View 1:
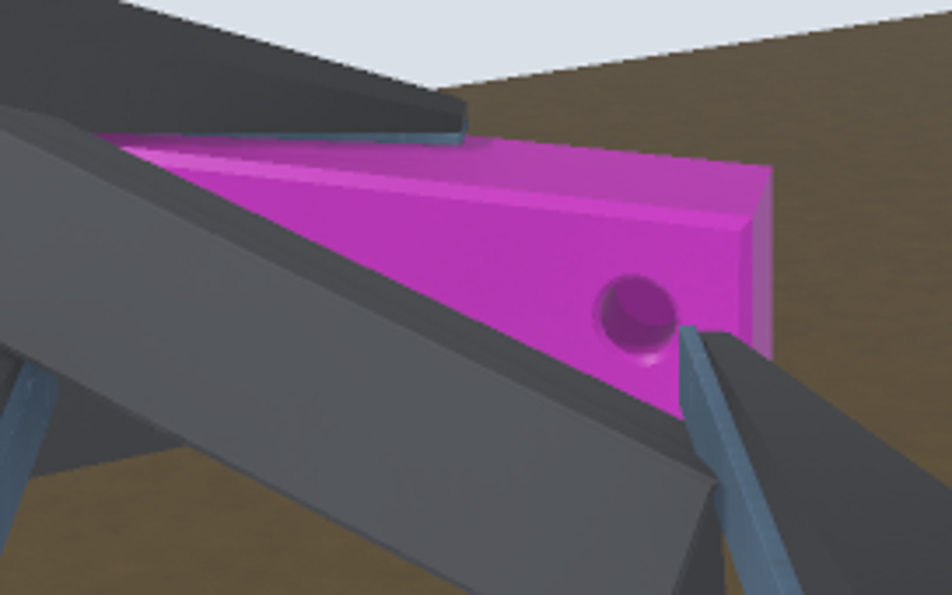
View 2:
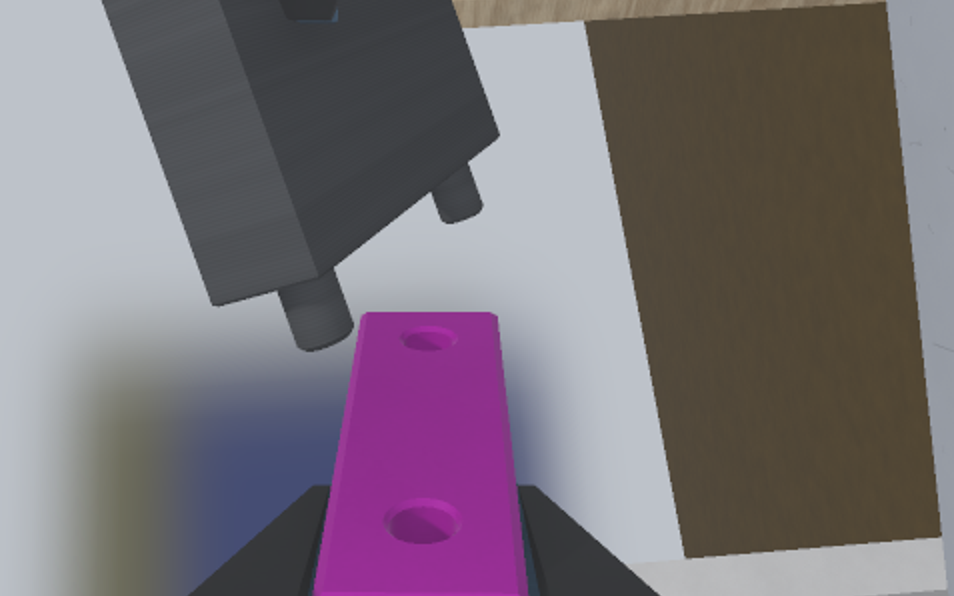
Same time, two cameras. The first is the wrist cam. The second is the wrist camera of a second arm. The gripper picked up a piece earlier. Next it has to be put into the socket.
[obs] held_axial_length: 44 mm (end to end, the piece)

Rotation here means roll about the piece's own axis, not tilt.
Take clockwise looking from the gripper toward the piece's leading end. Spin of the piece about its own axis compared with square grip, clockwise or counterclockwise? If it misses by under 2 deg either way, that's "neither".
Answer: Clockwise
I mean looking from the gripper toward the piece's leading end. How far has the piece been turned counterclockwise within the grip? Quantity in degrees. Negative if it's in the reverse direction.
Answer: -24
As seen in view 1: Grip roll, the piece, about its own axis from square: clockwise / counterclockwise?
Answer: Clockwise
